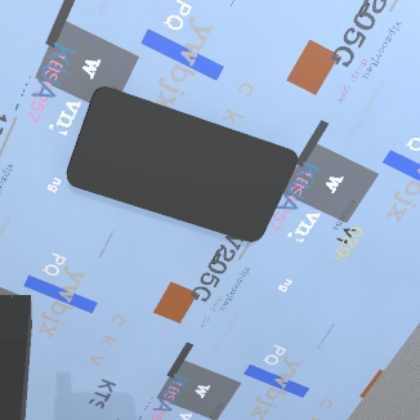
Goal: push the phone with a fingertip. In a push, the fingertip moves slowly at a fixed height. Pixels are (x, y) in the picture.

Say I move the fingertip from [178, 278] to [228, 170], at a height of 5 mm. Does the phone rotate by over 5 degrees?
Yes.
